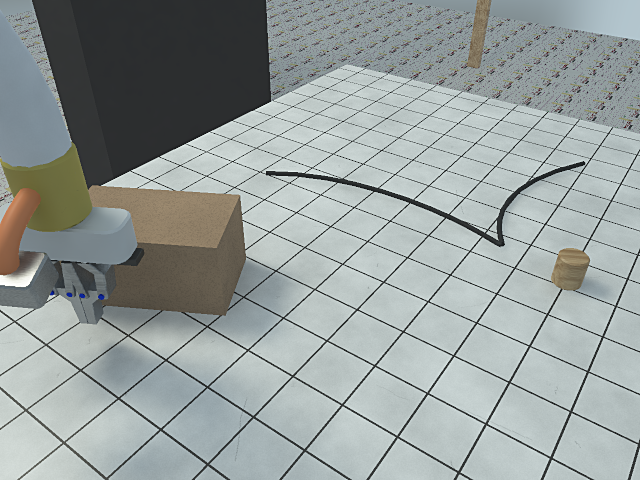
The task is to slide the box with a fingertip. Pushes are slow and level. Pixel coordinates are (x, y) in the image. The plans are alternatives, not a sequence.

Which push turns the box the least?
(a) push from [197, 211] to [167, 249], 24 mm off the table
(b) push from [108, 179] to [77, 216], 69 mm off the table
(a)
